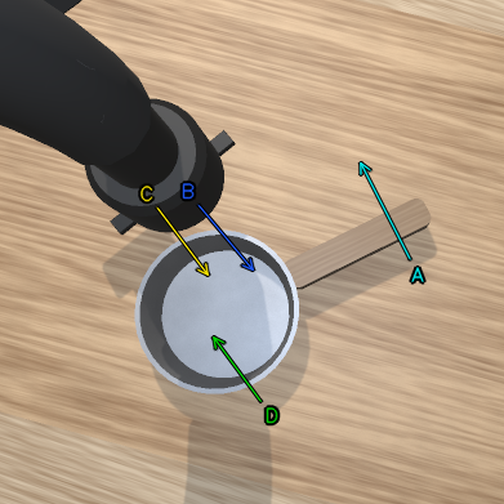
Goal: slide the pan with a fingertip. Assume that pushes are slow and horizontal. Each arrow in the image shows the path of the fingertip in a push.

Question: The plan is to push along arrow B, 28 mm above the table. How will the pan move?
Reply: It slides, and turns clockwise by about 20° (seen from above).
